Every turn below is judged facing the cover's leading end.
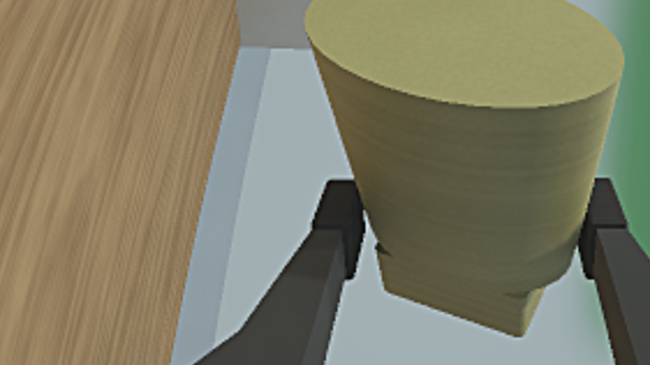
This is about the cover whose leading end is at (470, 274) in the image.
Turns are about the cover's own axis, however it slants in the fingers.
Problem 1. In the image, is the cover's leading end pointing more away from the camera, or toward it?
Away
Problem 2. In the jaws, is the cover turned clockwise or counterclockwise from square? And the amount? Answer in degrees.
23° counterclockwise
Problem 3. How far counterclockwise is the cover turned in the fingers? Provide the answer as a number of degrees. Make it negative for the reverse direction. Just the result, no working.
23
